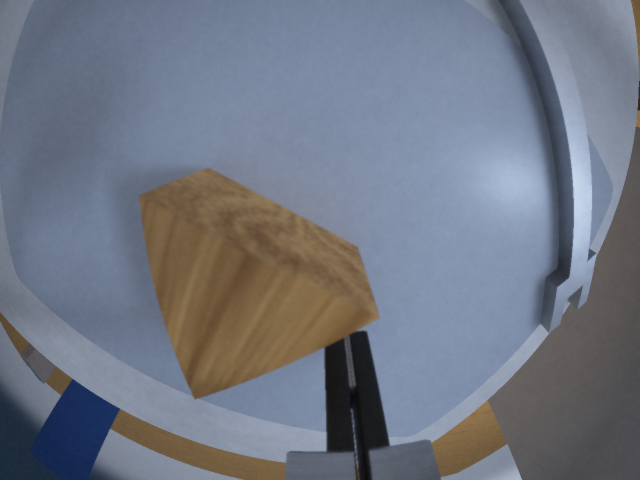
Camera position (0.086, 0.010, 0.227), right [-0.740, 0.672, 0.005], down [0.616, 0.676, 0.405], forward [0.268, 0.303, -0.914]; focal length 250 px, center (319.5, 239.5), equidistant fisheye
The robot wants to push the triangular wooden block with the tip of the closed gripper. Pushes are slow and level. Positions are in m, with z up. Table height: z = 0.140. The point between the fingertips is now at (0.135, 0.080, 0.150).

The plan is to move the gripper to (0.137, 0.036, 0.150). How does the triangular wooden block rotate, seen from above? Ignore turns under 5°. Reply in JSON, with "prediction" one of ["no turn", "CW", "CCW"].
{"prediction": "no turn"}

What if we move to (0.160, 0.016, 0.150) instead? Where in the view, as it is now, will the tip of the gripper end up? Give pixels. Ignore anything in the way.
(194, 284)
